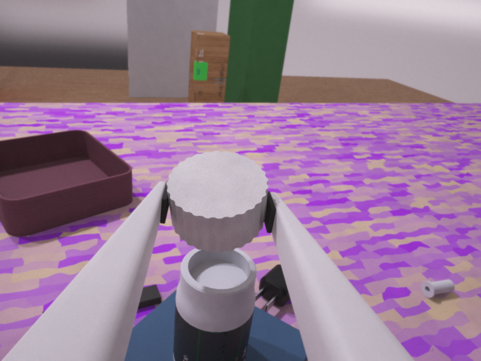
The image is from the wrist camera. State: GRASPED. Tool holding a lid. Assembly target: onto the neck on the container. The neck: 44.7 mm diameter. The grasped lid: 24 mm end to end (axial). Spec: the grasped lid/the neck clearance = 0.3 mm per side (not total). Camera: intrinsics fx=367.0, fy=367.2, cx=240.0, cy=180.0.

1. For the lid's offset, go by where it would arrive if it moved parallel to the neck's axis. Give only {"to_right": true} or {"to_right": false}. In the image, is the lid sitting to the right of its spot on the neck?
{"to_right": false}
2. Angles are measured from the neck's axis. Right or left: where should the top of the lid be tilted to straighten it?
right
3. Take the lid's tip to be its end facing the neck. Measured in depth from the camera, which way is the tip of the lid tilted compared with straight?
Away from the camera
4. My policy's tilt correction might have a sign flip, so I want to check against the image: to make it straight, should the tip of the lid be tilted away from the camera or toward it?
The tip should be tilted toward the camera.
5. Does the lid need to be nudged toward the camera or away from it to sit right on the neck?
Away from it
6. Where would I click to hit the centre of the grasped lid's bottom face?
[218, 214]
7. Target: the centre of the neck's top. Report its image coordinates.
[219, 266]
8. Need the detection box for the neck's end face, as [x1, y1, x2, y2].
[182, 243, 255, 293]
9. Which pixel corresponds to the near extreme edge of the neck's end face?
[216, 293]
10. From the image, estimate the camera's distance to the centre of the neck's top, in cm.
22.2 cm
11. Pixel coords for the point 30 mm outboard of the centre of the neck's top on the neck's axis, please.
[223, 224]
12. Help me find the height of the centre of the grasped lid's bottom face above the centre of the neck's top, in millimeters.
38.3 mm
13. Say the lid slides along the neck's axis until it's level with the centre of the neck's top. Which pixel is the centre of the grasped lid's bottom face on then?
[212, 270]
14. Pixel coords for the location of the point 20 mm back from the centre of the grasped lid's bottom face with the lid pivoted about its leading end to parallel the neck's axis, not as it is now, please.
[221, 181]
